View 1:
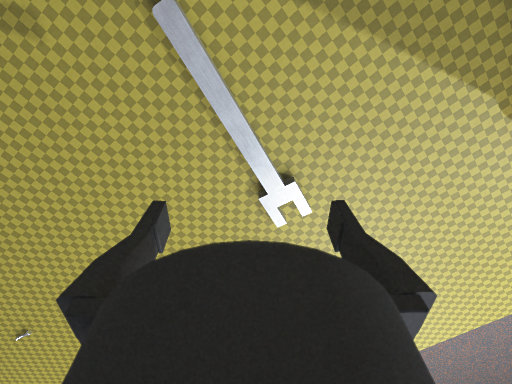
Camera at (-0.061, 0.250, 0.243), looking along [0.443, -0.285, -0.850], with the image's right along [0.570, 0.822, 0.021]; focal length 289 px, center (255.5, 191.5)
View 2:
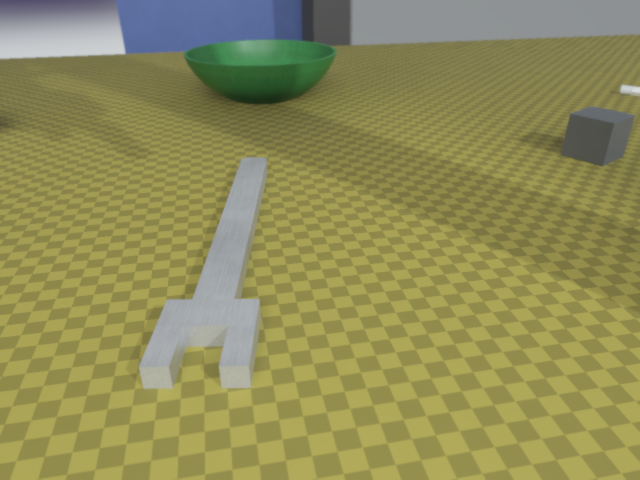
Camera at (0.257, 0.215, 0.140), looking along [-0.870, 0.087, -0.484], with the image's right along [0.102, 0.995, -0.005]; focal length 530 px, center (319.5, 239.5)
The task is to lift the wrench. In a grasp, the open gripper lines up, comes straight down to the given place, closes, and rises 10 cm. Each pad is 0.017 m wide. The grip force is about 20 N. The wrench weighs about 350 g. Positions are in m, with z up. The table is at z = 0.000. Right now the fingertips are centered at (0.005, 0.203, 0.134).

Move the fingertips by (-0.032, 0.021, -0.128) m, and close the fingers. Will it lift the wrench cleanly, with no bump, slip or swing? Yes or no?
No

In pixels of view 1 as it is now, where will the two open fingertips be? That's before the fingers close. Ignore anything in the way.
(198, 77) and (294, 77)

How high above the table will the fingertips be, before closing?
0.006 m
